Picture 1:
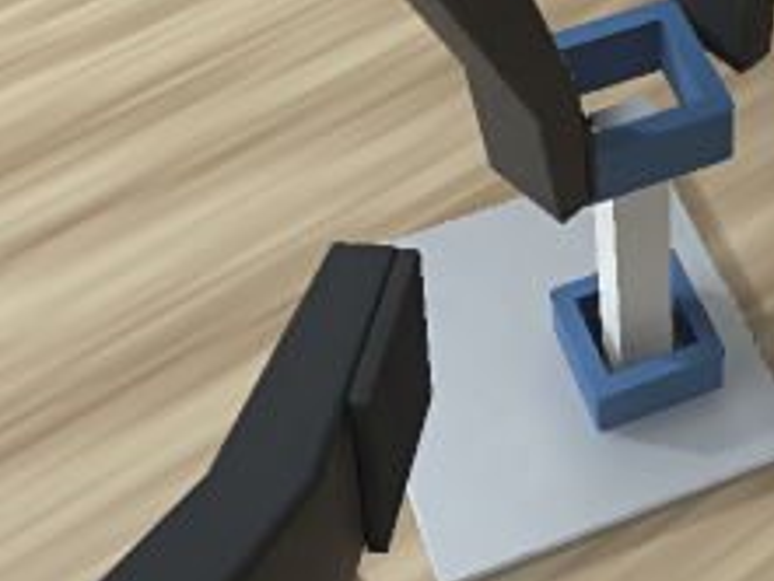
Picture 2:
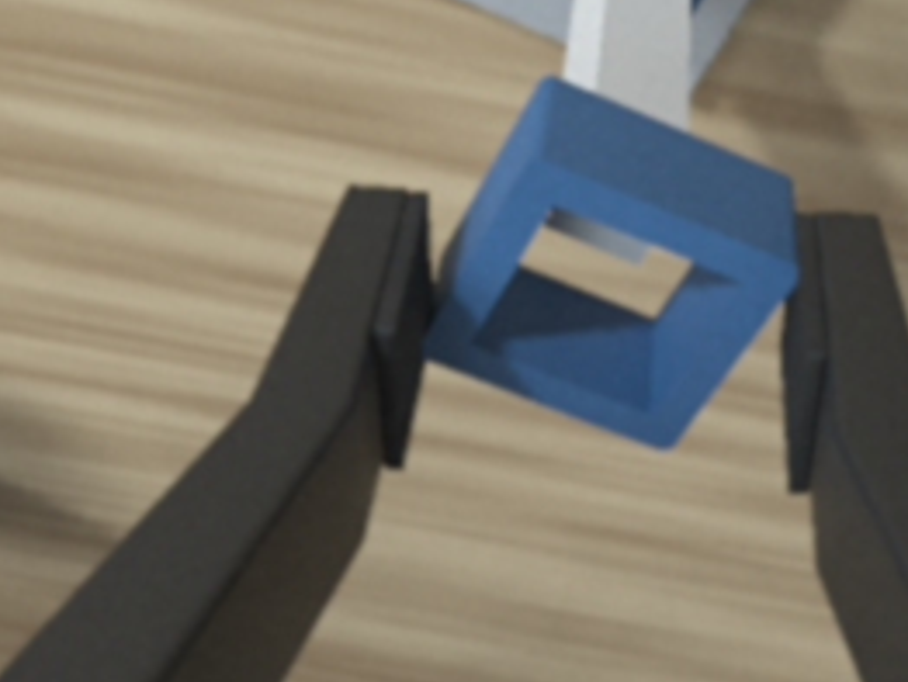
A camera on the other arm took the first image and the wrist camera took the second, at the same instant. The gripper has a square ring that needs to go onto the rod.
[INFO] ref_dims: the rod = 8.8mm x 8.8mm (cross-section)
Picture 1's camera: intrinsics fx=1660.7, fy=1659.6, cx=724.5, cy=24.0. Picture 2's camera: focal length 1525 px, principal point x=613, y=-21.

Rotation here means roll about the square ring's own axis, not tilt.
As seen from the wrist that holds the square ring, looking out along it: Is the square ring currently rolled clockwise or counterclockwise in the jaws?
clockwise
